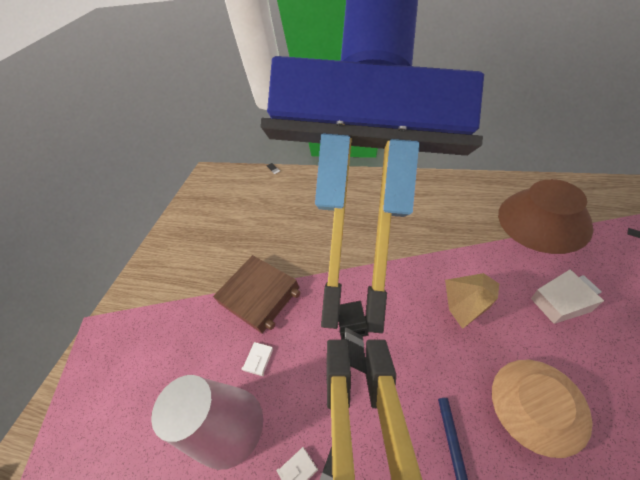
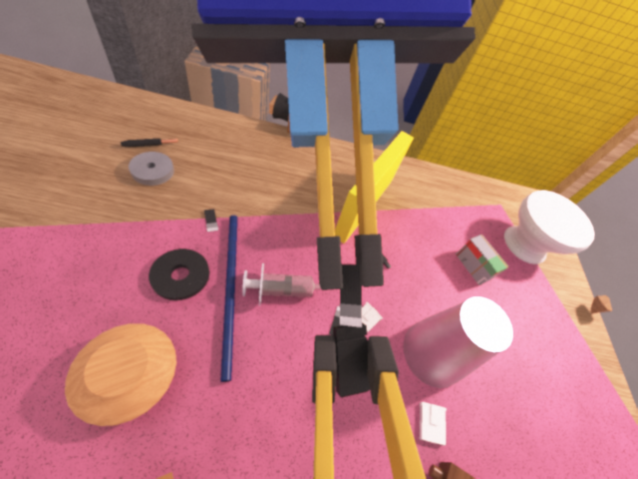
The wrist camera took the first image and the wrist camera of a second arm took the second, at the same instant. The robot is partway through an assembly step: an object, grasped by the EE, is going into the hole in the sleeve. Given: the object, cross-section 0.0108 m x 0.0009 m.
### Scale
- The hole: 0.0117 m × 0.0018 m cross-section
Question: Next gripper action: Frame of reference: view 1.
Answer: Swing the object's back end 3° right, pivoting on its leading end. Turn it 42° counterclockwise, as seen from its back end. Shift the object 1.5 mm farther from the camera. Then slide it straight in.

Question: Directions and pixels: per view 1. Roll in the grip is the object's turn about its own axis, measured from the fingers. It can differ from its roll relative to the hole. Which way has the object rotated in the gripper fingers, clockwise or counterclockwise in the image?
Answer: Clockwise
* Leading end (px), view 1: [354, 332]
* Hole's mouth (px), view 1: [354, 334]
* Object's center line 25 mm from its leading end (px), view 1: [356, 363]
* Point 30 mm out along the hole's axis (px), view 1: [360, 372]
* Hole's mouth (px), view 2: [349, 325]
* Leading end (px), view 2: [350, 325]
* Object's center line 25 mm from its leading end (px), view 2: [350, 272]
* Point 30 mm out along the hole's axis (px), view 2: [346, 262]
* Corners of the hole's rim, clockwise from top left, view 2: [337, 326], [360, 323], [361, 324], [338, 327]
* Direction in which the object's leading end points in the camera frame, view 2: [0.01, 1.00, 0.02]
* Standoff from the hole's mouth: 0.4 mm
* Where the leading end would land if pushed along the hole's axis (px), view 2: [350, 326]
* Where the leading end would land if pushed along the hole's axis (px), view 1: [353, 332]

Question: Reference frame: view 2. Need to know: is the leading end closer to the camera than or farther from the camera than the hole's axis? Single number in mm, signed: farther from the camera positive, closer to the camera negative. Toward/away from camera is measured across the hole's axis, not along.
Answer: -1.4

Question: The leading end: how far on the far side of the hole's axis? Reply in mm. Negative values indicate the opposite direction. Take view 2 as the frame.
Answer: -1.4
